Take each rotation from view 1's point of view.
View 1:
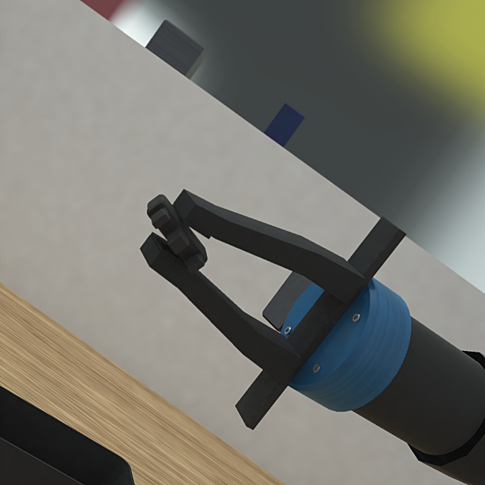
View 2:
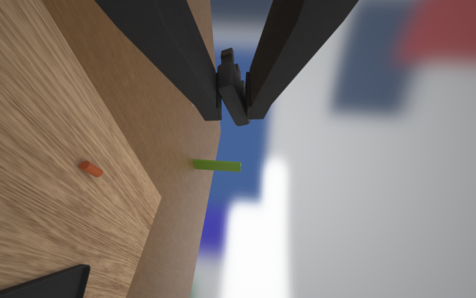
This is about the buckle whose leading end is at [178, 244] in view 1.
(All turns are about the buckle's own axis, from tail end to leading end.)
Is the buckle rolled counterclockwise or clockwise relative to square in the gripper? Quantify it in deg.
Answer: clockwise, 17.0 deg
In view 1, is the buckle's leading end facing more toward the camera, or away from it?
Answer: toward
